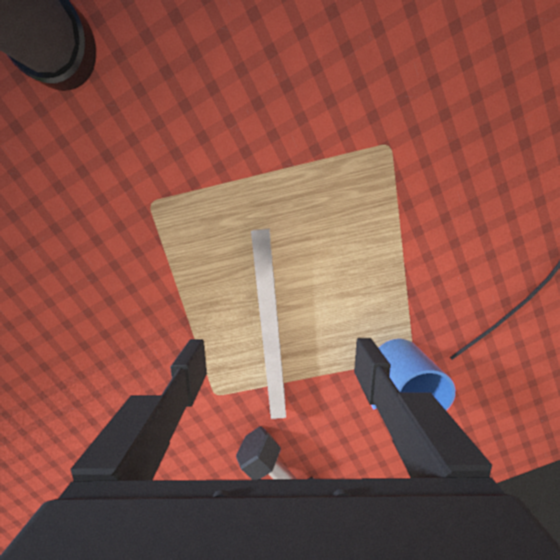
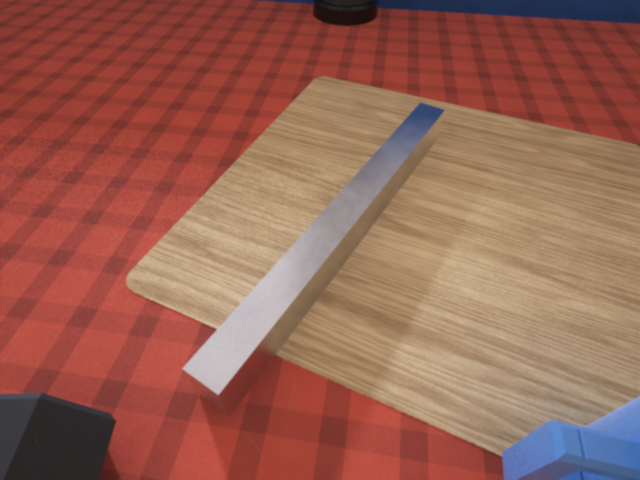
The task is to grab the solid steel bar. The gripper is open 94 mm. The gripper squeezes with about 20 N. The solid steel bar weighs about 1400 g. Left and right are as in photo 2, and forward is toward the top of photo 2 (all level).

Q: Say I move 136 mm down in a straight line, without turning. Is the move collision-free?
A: Yes.
